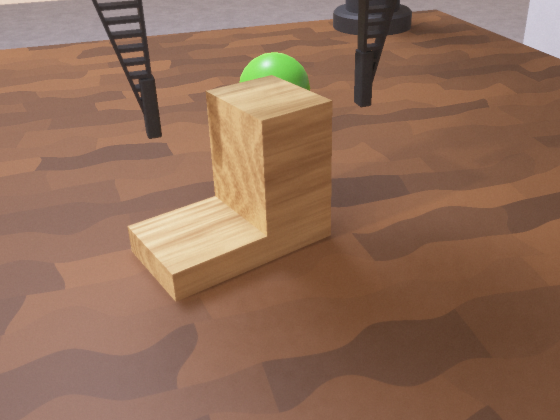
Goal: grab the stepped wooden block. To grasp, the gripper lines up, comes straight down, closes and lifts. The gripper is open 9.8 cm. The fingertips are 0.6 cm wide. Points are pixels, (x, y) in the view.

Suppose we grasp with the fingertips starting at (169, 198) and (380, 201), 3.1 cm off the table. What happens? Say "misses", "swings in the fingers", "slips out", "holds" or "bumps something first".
slips out
